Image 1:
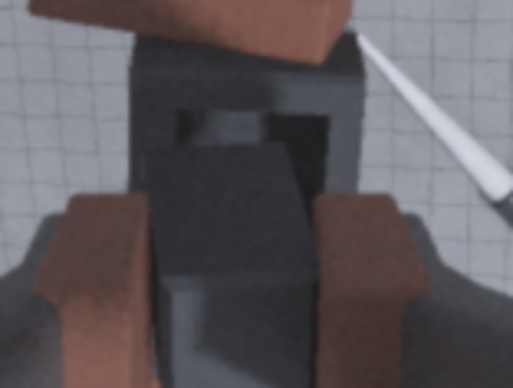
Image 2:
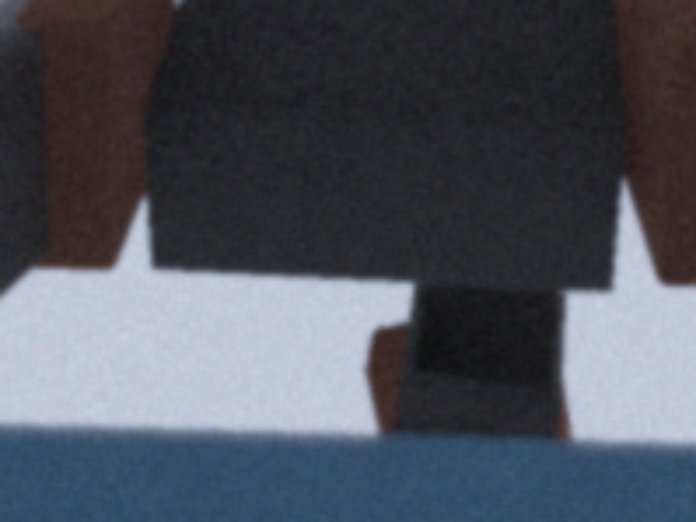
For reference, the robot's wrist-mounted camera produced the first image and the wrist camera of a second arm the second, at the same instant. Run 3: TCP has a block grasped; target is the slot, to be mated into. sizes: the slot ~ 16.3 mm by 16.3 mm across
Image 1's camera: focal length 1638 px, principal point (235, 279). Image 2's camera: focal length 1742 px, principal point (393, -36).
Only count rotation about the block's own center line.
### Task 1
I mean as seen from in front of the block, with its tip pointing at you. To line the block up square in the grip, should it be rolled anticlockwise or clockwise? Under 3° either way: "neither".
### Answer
neither
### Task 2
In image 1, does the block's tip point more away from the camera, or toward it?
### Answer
away
